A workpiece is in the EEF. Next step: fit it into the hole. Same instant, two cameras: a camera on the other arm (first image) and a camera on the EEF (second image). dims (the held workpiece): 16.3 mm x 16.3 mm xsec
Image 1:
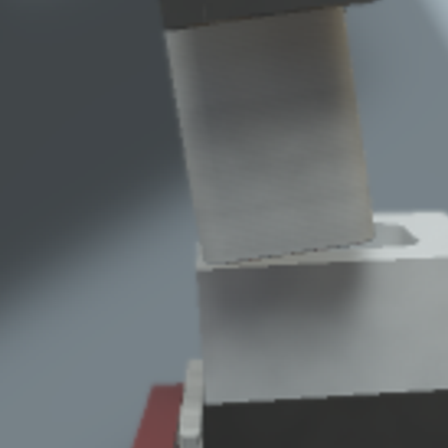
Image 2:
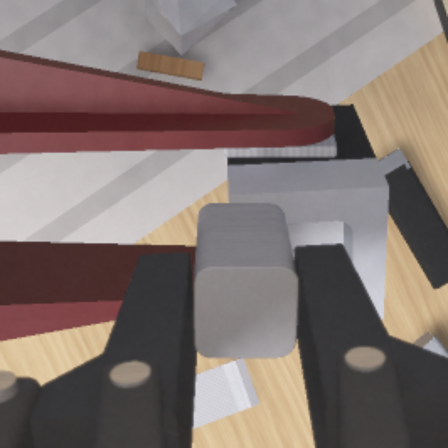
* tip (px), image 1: (289, 240)
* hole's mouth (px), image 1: (335, 236)
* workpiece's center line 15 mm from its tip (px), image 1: (266, 89)
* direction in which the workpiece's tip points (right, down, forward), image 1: [0.14, 0.94, 0.31]
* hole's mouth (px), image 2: (309, 260)
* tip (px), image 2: (241, 242)
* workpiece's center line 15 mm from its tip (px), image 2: (243, 276)
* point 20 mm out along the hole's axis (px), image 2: (321, 317)
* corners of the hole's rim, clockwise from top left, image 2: (265, 224), (353, 220), (351, 293), (268, 298)
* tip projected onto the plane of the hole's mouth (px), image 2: (240, 237)
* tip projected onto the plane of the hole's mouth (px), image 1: (290, 260)

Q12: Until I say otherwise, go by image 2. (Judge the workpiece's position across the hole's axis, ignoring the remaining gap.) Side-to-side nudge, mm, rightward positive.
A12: 12.7 mm

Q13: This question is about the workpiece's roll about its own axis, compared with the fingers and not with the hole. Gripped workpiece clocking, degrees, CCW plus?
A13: -4°

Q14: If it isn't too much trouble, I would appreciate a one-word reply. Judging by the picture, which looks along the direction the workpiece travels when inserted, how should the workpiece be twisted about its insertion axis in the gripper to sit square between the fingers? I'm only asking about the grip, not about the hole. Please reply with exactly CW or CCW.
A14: CCW

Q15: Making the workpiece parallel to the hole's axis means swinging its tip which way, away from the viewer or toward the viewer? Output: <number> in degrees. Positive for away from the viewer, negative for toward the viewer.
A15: -6

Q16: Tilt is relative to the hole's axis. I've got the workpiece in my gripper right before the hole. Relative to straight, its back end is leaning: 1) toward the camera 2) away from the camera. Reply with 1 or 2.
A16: 1

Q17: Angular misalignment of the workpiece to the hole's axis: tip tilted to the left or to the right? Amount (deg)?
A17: 1 degree left

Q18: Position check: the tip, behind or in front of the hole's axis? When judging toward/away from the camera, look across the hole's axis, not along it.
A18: in front

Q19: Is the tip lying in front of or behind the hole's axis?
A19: in front

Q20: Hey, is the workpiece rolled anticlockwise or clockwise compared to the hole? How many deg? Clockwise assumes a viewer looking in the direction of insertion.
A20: 4 degrees clockwise

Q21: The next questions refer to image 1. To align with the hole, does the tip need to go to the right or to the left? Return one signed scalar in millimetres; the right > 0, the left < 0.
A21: 4.8

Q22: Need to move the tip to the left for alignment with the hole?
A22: no
